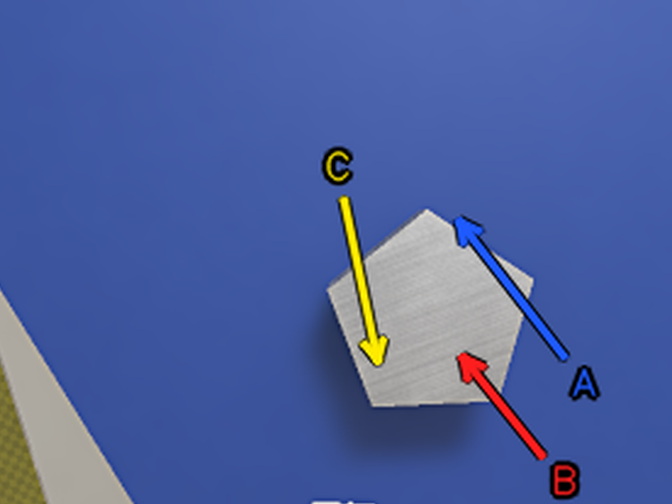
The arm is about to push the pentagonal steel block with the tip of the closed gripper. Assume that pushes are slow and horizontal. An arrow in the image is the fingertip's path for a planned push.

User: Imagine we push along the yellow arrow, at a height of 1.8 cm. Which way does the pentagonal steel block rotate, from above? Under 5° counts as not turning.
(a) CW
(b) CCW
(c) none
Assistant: b

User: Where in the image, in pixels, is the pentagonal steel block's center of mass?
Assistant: (426, 312)

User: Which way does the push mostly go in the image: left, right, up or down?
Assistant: down
